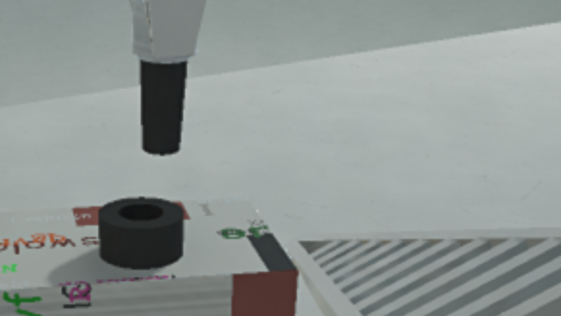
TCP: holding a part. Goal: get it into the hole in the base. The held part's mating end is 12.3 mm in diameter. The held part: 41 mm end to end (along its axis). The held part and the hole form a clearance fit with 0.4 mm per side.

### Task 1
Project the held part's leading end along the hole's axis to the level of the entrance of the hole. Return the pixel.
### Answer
(160, 214)

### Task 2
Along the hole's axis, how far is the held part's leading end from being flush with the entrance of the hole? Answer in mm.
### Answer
19.5 mm

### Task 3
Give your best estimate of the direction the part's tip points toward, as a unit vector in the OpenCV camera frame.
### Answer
[-0.01, 0.85, 0.52]

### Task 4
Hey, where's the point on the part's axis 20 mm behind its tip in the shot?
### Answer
(163, 77)

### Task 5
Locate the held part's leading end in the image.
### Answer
(160, 148)

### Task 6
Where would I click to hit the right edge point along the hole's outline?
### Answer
(164, 212)

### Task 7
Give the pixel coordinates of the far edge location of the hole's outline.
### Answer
(141, 203)

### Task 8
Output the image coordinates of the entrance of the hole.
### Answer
(141, 212)
